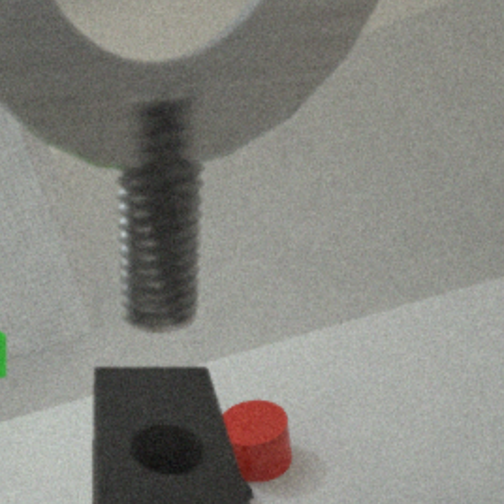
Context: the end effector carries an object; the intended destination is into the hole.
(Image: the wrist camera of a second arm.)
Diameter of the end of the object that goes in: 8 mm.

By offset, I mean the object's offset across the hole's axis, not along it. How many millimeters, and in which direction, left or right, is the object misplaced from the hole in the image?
2.7 mm, left
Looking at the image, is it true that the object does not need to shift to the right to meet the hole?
No
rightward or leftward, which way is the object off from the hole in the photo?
leftward
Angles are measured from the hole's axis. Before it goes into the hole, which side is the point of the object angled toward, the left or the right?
It's angled toward the right.
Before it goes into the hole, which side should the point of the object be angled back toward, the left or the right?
It should be angled back toward the left.
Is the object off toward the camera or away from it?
away
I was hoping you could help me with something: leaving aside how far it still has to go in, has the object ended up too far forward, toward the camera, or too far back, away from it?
back
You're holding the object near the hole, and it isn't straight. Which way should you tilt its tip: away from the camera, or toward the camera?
away
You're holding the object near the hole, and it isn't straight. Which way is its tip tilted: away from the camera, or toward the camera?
toward
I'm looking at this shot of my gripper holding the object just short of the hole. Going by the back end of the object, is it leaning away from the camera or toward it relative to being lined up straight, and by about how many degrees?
Away from the camera, 5°
